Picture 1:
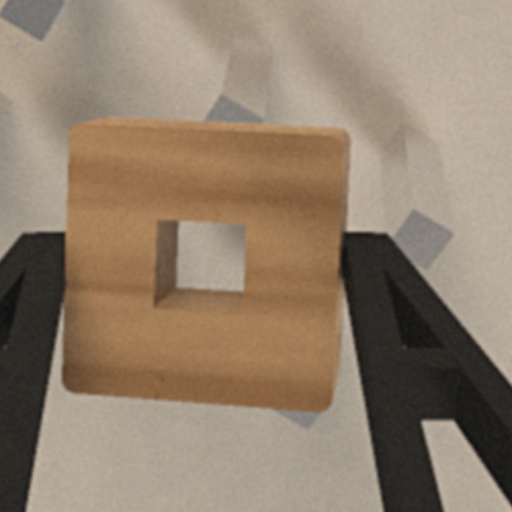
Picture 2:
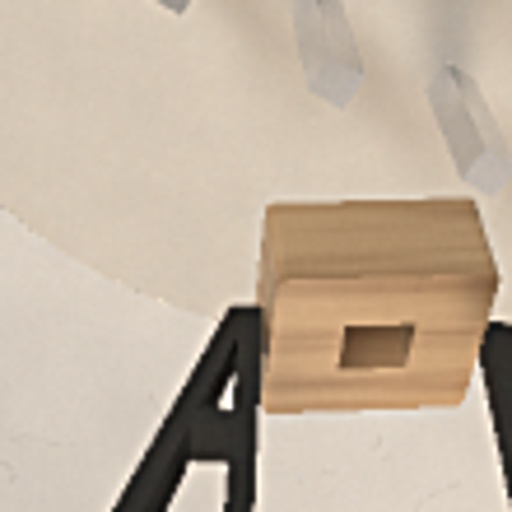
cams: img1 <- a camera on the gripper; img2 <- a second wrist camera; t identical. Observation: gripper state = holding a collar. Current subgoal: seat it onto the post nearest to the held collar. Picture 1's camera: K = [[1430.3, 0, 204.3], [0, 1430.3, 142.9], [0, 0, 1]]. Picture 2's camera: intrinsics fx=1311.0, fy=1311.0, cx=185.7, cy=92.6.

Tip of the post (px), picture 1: [229, 126]
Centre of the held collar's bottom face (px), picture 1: [218, 248]
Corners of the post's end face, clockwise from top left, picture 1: [221, 93], [263, 119], [237, 158], [195, 133]
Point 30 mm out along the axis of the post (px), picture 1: [211, 212]
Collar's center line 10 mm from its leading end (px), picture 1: [203, 262]
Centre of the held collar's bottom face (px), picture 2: [358, 269]
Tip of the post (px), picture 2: [337, 83]
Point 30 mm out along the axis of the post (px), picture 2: [360, 171]
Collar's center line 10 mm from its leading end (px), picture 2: [372, 330]
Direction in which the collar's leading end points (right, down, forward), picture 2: [-0.07, -0.66, 0.74]
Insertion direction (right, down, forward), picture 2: [-0.01, -0.42, 0.91]
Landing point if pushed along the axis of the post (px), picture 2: [321, 106]
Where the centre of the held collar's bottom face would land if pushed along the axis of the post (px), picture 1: [246, 98]
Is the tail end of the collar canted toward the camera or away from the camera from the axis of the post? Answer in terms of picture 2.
Away
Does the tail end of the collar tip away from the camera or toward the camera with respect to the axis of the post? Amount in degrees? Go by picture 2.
Away, 17°
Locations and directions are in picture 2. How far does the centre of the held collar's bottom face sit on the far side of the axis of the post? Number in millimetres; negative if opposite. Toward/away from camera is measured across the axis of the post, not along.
+3
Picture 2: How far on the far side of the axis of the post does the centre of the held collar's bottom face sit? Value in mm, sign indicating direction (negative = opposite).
+3
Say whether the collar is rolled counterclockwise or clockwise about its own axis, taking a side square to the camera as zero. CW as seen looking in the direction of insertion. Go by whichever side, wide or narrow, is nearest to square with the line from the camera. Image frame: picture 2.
Clockwise
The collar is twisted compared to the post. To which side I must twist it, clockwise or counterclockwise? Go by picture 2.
Clockwise
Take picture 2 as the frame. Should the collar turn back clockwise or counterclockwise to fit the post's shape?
clockwise
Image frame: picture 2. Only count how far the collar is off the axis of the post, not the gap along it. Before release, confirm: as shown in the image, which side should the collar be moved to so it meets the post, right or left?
Right
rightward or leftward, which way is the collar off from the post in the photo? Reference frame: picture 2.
leftward
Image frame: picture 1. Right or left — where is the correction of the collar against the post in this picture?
Left
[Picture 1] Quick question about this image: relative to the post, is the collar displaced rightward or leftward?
It's displaced rightward.
